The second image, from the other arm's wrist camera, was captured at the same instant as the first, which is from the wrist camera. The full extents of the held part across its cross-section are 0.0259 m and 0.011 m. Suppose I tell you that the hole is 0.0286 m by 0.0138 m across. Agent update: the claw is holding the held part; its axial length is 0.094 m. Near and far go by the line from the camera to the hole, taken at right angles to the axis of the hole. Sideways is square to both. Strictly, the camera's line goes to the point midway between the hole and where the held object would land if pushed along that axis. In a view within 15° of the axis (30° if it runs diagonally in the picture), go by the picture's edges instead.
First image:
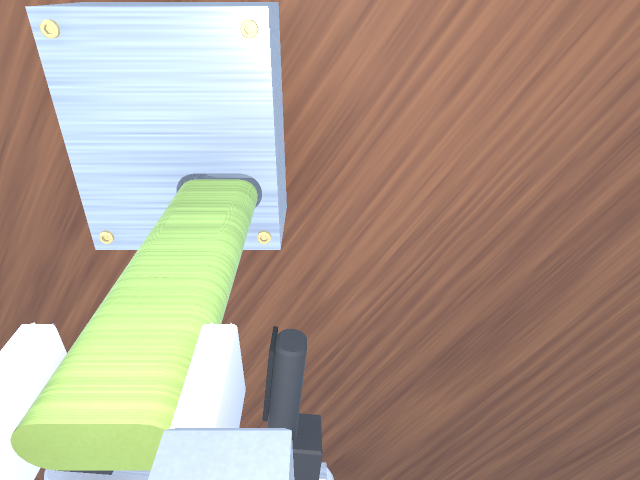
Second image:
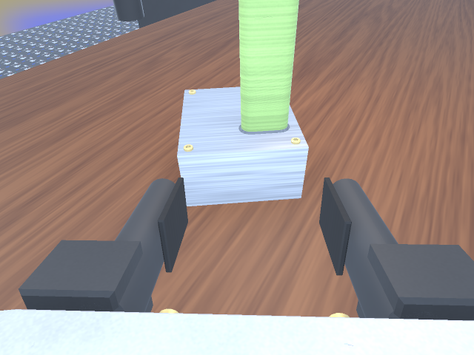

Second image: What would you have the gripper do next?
It's lined up and straight, so guide it straight in.

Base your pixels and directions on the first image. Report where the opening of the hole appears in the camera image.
[219, 192]

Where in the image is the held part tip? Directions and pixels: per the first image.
[218, 195]

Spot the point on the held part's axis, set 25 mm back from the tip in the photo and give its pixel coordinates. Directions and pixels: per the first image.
[201, 231]

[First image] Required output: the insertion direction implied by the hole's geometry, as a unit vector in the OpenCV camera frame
[0.00, -0.50, 0.87]

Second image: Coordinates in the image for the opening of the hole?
[264, 127]

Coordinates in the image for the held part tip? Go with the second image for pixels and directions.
[264, 125]

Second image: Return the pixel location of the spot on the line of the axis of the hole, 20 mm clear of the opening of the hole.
[265, 93]

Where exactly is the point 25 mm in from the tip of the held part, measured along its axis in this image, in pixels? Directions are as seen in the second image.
[265, 82]

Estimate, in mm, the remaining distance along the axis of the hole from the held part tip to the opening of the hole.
1.1 mm

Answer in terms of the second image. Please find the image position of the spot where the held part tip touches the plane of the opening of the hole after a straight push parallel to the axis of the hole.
[264, 127]

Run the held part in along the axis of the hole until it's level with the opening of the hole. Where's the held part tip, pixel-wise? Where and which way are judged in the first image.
[219, 193]

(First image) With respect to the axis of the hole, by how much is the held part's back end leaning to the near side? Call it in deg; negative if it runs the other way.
0
